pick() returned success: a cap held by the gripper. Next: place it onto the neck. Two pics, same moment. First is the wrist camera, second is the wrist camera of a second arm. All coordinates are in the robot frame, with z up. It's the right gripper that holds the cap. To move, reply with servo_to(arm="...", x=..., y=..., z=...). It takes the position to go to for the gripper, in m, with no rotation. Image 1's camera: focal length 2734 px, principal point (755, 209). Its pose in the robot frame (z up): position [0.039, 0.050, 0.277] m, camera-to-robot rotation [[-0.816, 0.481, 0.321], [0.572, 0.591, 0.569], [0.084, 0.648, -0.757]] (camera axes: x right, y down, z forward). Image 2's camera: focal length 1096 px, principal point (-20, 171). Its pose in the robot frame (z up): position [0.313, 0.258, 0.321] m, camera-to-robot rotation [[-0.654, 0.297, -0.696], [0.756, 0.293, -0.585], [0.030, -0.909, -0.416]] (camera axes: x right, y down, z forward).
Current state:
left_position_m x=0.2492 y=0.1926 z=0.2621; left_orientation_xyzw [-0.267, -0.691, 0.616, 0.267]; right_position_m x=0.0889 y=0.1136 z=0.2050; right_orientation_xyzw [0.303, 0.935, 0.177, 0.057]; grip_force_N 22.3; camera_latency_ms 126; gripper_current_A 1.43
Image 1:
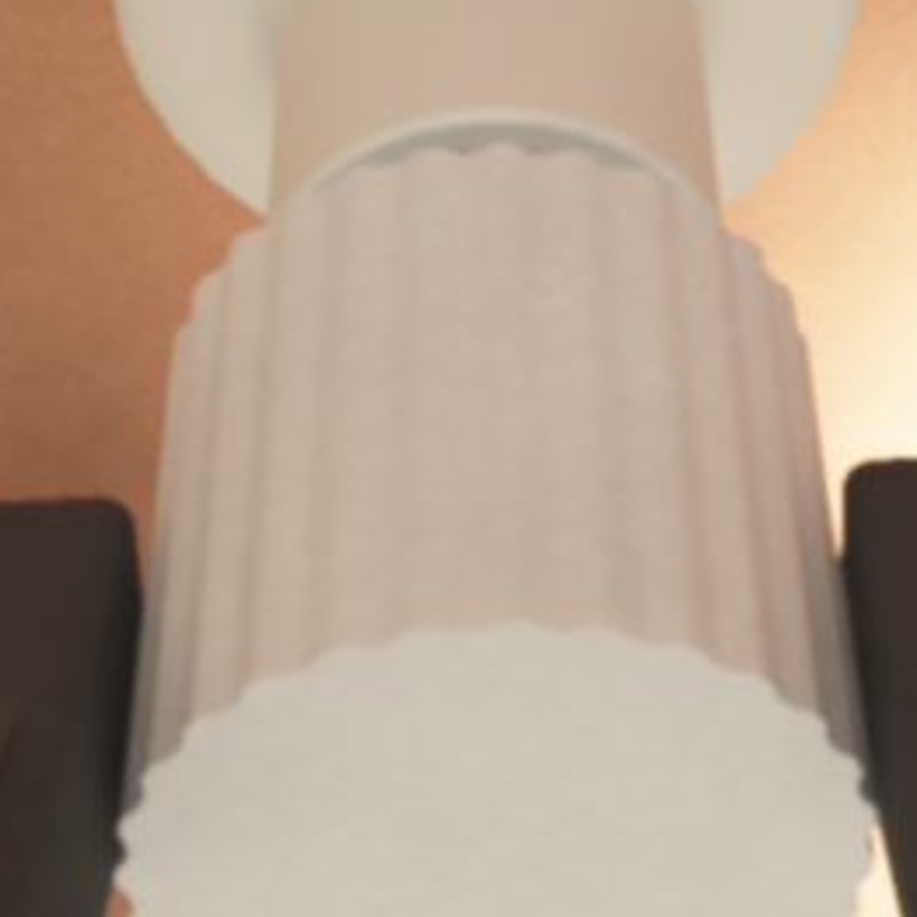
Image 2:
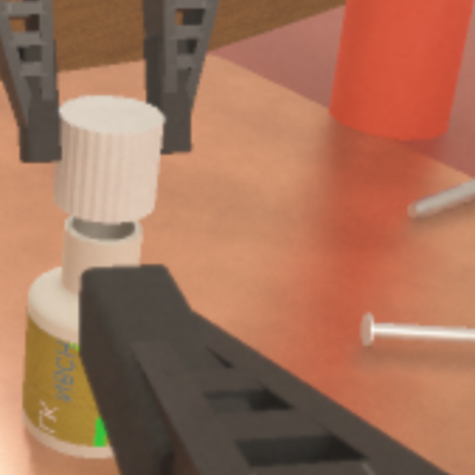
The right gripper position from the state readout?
x=0.0889 y=0.1136 z=0.2050
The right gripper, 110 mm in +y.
servo_to(arm="right", x=0.0889, y=0.2236, z=0.2050)
